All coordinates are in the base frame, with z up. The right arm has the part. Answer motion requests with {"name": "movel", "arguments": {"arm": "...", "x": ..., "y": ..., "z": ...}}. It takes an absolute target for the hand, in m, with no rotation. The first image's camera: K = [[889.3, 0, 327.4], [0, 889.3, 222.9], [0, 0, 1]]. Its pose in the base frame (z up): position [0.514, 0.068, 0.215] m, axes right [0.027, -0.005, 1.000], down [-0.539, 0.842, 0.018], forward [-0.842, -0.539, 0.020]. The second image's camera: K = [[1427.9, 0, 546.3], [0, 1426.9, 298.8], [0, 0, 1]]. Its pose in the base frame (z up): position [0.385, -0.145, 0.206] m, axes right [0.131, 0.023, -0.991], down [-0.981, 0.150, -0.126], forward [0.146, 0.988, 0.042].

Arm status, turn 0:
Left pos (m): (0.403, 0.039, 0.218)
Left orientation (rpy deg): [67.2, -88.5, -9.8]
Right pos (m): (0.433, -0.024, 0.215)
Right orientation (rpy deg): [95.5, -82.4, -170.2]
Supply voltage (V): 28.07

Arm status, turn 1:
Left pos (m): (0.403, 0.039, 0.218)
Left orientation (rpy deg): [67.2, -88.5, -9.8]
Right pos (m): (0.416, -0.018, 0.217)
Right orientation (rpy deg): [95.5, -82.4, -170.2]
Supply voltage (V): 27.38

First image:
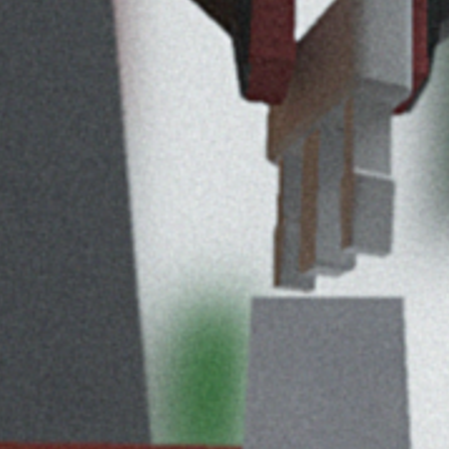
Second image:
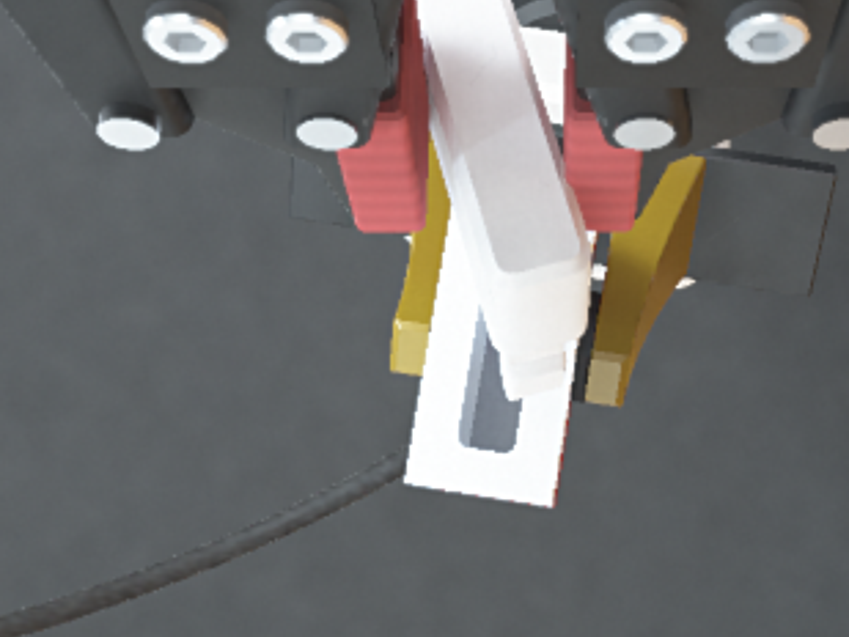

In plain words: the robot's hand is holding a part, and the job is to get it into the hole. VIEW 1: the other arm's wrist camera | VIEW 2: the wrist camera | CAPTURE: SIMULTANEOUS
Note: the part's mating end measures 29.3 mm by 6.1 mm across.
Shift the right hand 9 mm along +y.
{"name": "movel", "arguments": {"arm": "right", "x": 0.416, "y": -0.009, "z": 0.217}}
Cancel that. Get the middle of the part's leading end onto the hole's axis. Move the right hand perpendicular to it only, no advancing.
{"name": "movel", "arguments": {"arm": "right", "x": 0.413, "y": -0.018, "z": 0.217}}
